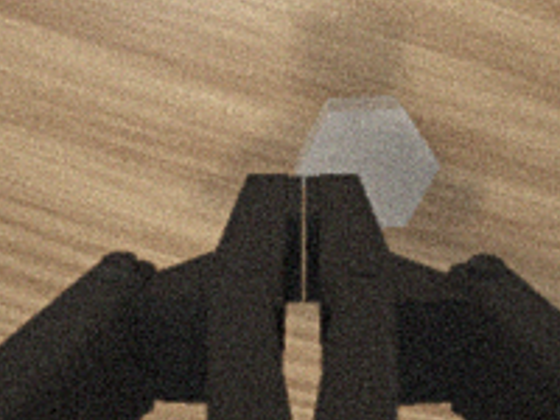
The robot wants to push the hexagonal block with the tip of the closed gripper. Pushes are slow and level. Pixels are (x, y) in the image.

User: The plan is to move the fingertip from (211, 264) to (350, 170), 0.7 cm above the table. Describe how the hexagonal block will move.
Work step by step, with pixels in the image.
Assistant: In the image, it goes mostly right.
The center of mass is at (365, 162).
The push's line passes through the center of mass.
Pushing right, through the center of mass, slides it with almost no turn.
Answer: It slides along with almost no turn.
